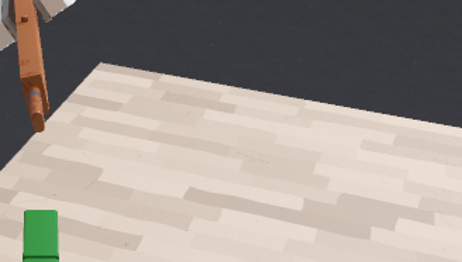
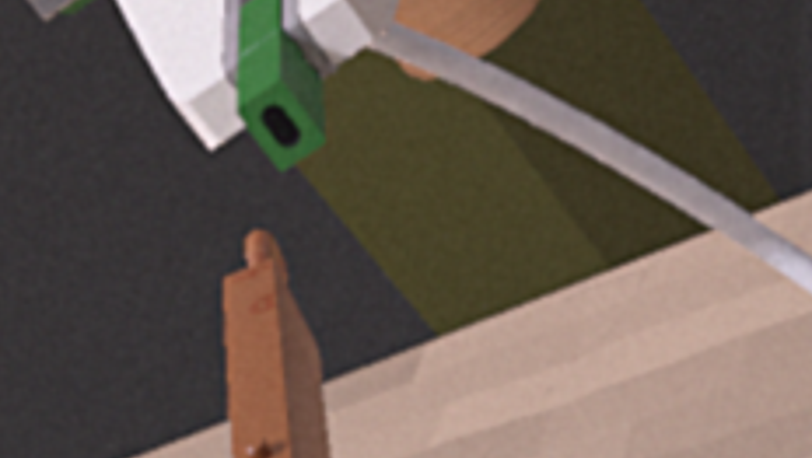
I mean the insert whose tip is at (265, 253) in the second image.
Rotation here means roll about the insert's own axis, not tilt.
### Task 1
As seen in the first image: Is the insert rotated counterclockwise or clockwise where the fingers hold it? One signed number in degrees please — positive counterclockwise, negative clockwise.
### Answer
-22

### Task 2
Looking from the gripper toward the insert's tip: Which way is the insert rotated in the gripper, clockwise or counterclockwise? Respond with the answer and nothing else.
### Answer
Counterclockwise

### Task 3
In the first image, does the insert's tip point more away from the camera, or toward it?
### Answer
Toward

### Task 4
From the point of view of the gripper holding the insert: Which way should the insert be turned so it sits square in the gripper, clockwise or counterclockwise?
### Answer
Clockwise
